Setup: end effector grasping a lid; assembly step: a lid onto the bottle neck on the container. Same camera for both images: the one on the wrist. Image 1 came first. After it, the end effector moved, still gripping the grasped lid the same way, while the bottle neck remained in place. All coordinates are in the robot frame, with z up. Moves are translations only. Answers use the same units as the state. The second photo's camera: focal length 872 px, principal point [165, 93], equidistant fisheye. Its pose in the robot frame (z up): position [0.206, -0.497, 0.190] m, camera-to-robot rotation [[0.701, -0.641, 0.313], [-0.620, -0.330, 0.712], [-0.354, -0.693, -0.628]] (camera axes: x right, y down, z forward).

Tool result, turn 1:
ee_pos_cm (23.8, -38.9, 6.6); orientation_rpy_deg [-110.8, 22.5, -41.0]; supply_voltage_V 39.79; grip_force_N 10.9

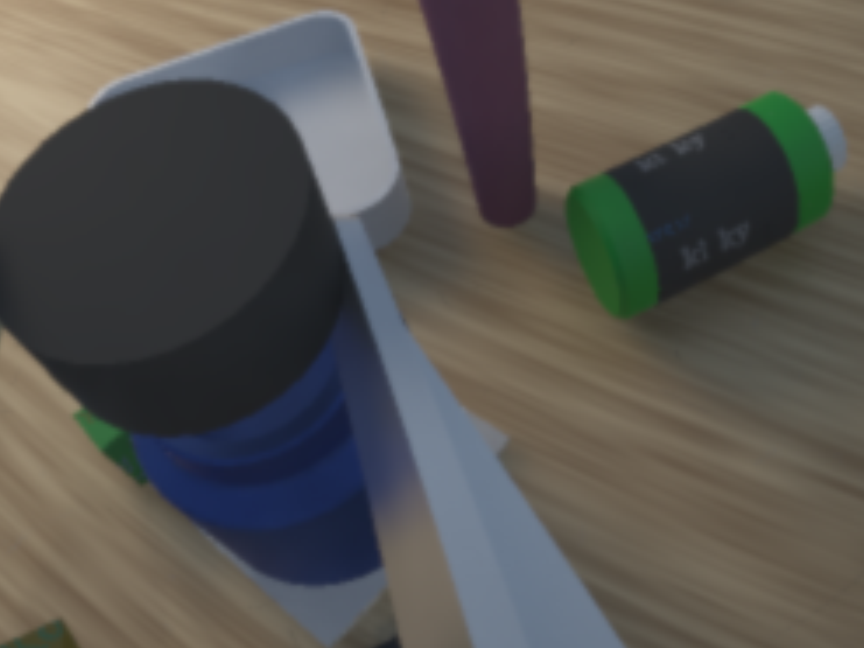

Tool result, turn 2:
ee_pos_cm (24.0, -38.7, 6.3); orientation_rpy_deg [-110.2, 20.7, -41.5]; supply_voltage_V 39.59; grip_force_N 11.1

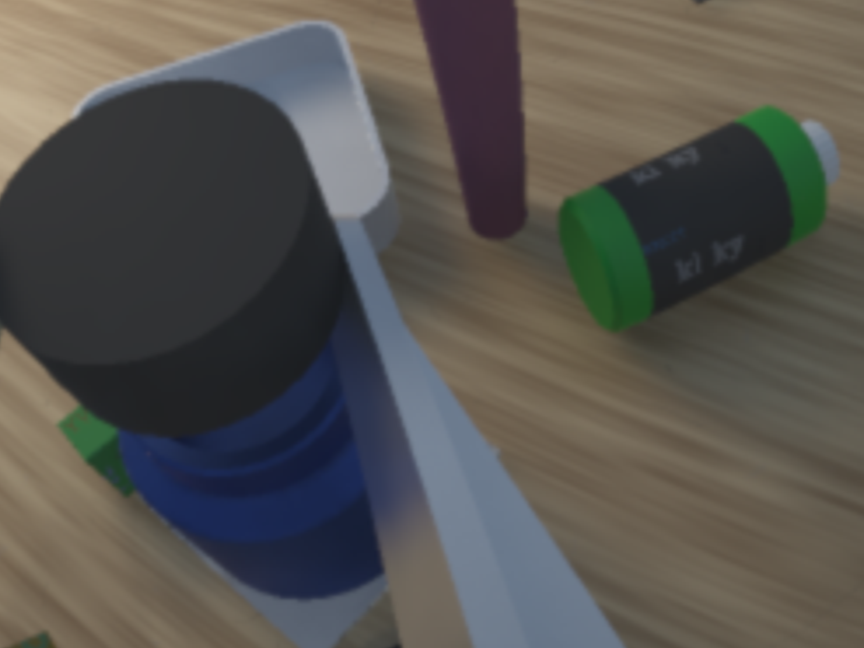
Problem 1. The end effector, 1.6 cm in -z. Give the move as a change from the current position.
(0.0, 0.0, -1.6)

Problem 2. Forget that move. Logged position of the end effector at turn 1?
(23.8, -38.9, 6.6)
